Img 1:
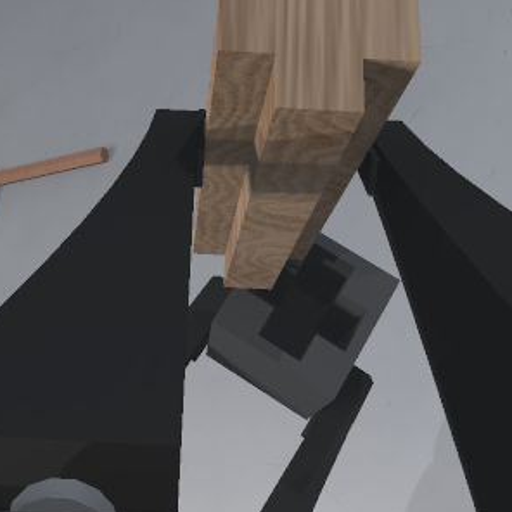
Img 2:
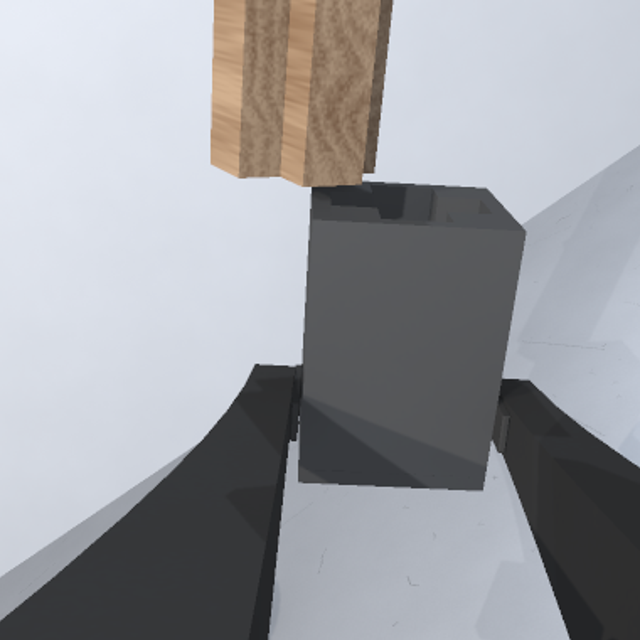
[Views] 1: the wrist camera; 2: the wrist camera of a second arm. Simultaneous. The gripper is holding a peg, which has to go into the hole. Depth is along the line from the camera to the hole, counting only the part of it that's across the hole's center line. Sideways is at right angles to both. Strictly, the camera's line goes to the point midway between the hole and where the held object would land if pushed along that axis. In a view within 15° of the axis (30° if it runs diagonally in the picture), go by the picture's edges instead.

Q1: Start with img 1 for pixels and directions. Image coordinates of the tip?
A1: (248, 233)
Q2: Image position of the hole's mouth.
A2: (307, 300)
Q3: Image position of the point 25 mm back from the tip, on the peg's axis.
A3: (262, 193)
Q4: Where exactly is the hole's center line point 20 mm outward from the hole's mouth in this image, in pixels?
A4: (323, 274)
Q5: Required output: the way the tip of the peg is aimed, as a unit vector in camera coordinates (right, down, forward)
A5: [-0.03, 0.37, 0.93]
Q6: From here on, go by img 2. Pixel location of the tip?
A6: (293, 168)
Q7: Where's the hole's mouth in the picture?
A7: (408, 202)
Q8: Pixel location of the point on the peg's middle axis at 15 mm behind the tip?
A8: (301, 54)
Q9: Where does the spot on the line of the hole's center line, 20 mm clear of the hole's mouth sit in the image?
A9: (425, 45)
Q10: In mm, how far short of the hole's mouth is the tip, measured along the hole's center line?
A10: 3 mm
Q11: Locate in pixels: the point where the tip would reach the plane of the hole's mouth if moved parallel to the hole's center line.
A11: (292, 189)
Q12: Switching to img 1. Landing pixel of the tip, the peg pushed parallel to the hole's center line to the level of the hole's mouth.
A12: (247, 238)
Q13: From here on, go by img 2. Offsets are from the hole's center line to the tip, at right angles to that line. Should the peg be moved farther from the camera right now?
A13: No
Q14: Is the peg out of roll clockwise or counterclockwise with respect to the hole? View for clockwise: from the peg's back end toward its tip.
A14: Counterclockwise
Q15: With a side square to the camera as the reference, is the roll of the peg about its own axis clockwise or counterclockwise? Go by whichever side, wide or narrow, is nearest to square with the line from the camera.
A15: Counterclockwise
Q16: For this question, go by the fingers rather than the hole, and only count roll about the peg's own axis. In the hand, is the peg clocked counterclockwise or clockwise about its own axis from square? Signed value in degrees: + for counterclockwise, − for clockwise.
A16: 0
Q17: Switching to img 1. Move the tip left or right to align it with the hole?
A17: Right
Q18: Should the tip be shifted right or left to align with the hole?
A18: Right
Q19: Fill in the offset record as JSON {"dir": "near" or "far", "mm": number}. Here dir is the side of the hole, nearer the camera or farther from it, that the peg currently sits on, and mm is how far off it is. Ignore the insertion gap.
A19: {"dir": "far", "mm": 7}
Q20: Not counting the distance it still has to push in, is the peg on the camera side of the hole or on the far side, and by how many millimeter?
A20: On the far side, 7 mm.
